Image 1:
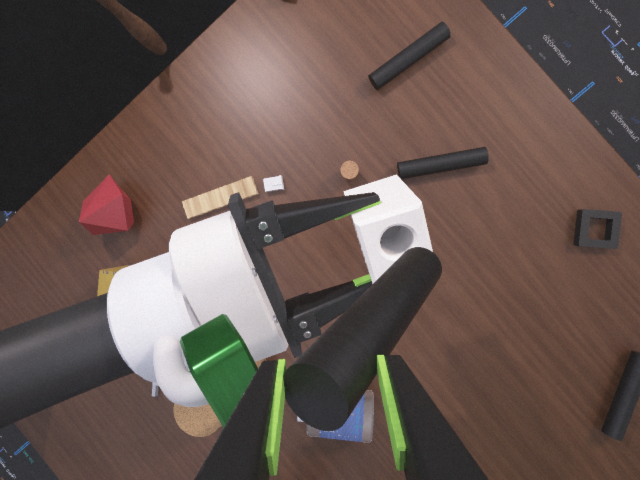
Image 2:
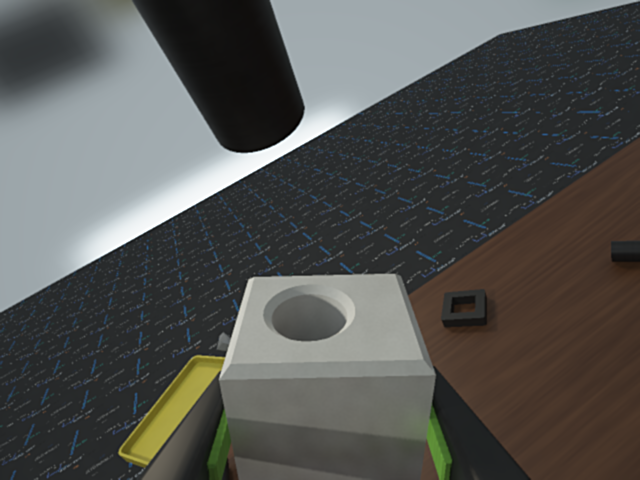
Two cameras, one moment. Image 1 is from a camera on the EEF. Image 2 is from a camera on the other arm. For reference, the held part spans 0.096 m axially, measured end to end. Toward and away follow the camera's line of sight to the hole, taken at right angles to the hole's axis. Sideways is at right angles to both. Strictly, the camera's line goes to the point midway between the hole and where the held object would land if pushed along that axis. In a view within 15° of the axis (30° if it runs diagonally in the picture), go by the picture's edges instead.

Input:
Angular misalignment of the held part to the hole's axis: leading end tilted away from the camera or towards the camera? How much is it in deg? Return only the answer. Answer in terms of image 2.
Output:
29° away
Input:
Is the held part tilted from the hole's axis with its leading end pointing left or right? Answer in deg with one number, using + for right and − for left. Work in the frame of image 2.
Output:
15
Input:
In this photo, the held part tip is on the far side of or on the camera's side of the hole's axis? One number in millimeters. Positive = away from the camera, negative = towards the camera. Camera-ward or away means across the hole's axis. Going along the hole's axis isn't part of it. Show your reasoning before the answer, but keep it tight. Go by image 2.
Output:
Image 2: leading end at [259, 118], hole at [309, 309]
Image 1: leading end at [420, 267], hole at [397, 242]
Let g be the gap along the axis, d the offset away from image 2's camera, and s the offset to the right in image 2
s ≈ -8.3 mm
In image 2 it looks 39.7 mm out along the axis: 0.8 g + 0.6 d + 0.03 s = 39.7
In image 1 it looks 3.4 mm across the axis (right is positive): 0.99 d - 0.12 s = 3.4
Solving: g = 48.1 mm, d = 2.4 mm
Answer: 2.4
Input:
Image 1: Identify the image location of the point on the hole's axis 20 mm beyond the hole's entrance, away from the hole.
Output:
[406, 257]
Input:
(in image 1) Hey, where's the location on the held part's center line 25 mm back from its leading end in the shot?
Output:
[402, 288]
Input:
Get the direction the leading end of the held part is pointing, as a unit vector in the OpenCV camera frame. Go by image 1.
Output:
[0.50, -0.29, 0.82]
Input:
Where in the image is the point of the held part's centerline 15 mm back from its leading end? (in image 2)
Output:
[228, 51]
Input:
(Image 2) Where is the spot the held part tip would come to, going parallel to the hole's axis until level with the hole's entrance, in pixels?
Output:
[277, 307]
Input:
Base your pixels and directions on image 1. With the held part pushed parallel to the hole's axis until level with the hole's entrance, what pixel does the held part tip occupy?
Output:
[397, 228]
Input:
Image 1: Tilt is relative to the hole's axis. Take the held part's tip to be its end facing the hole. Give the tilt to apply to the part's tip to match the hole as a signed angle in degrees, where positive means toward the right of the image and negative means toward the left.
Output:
-25°
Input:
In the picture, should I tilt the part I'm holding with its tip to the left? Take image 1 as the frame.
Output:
Yes
